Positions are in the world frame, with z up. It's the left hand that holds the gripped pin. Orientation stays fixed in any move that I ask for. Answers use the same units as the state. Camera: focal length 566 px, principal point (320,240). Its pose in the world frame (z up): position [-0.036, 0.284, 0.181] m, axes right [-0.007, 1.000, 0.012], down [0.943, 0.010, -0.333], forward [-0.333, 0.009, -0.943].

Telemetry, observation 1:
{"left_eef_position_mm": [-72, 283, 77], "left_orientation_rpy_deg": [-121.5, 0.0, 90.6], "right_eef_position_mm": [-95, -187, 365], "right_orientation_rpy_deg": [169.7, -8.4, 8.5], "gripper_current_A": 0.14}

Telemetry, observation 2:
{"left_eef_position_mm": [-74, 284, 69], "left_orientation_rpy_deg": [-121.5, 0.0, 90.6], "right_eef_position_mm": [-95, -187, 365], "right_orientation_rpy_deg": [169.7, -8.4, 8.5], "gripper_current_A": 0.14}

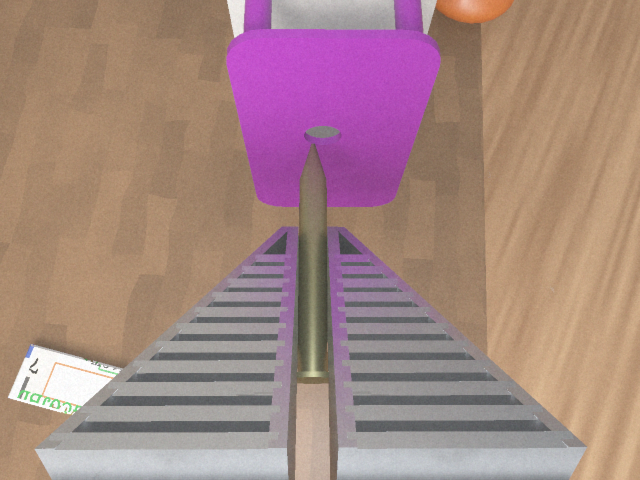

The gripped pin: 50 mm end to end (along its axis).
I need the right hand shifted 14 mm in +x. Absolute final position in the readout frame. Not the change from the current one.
[-81, -187, 365]
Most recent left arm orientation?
[-121.5, 0.0, 90.6]
